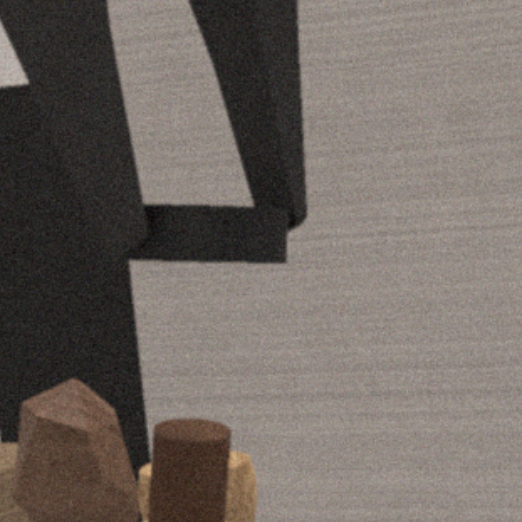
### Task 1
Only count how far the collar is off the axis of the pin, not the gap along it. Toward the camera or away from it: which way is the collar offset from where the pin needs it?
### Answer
Toward
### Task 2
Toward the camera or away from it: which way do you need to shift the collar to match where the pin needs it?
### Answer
Away
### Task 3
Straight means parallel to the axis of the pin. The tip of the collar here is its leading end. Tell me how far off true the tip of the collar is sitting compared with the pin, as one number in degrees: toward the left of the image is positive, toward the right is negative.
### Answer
-3°
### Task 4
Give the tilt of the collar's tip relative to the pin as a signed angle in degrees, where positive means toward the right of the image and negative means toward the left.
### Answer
+3°
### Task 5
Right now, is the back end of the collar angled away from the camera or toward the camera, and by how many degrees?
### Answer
Away from the camera, 11 degrees
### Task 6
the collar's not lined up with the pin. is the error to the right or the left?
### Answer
to the left
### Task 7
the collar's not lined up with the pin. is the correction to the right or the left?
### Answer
to the right
